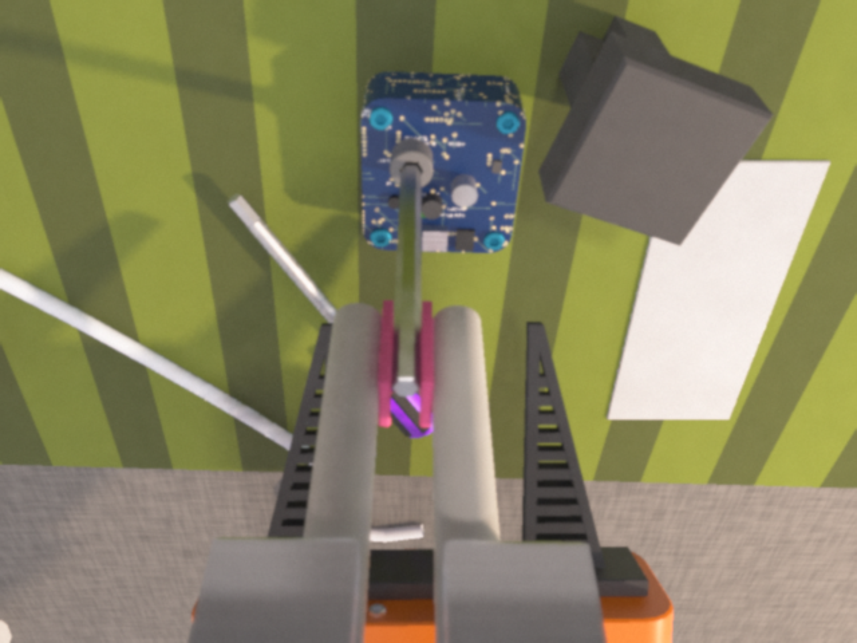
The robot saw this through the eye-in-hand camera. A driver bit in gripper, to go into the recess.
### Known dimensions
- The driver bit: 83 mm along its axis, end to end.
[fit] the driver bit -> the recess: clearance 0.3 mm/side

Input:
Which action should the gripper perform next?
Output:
It's lined up and straight, so guide it straight in.

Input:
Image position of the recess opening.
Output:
(411, 171)

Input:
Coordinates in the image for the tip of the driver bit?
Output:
(410, 173)

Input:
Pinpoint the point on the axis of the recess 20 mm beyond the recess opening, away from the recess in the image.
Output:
(410, 209)

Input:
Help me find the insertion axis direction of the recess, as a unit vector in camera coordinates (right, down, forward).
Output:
[-0.01, -0.65, 0.76]

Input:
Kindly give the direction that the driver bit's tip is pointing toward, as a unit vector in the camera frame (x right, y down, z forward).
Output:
[-0.01, -0.65, 0.76]

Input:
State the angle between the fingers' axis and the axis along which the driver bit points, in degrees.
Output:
0

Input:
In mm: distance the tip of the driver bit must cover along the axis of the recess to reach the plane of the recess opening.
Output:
1.0 mm

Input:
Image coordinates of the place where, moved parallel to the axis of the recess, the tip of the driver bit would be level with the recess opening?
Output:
(410, 171)

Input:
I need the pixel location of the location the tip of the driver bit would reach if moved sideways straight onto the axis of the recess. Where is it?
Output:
(411, 173)

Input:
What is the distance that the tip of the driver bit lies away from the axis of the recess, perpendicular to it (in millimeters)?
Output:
0.2
